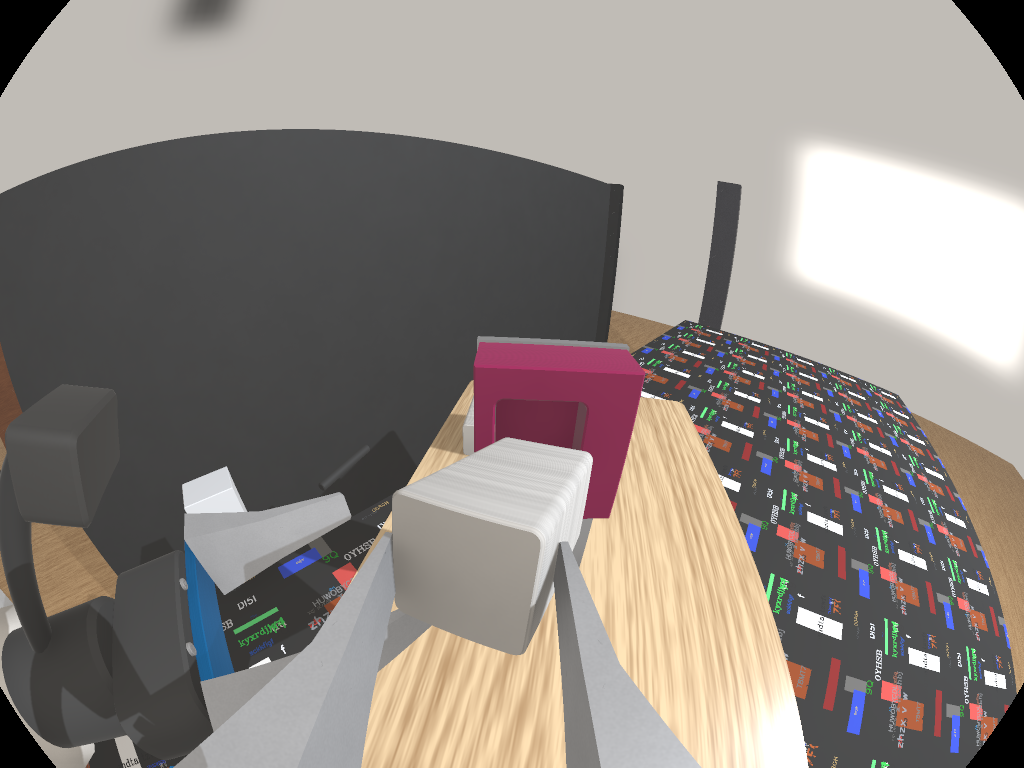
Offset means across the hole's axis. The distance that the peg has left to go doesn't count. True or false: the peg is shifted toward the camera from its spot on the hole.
False

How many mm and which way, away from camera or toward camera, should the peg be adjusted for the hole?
7.8 mm toward the camera.

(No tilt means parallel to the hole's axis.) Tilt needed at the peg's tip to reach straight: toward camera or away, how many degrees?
Toward, 24.5°

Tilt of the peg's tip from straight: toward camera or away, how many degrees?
Away, 24.5°

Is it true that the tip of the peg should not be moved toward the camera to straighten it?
No

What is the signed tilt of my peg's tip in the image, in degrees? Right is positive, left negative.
17.1°

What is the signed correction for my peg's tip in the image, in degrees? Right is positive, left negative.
-17.1°

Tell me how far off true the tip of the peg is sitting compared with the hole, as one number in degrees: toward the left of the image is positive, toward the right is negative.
-17.1°

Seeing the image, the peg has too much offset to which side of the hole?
The left

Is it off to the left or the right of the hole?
left

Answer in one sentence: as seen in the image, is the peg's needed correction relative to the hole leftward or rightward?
Its needed correction is rightward.
